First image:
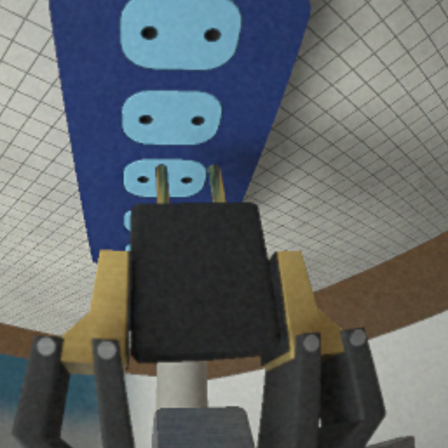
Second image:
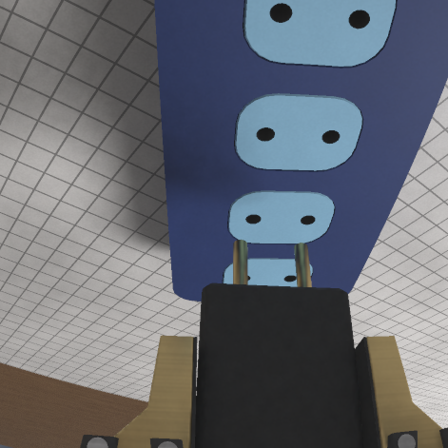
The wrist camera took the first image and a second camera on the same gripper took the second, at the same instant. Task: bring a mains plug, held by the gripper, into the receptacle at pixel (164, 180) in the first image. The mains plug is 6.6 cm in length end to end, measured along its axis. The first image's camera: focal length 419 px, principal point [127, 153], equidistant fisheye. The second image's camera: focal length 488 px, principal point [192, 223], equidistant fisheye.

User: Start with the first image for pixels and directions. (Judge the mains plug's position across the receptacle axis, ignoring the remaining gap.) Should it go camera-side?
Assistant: No.
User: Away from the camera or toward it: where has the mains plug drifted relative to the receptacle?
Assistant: Toward it
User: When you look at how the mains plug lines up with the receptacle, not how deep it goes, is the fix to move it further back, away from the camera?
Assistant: Yes
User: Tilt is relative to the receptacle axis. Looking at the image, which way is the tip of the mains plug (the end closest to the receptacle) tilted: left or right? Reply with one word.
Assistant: left
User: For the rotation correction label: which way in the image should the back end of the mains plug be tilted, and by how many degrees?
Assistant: Left, 2°
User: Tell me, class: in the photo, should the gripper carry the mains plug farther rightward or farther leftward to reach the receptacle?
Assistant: It should carry it farther leftward.
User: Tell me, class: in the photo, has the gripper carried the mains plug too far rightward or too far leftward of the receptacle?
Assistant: It has carried it too far rightward.
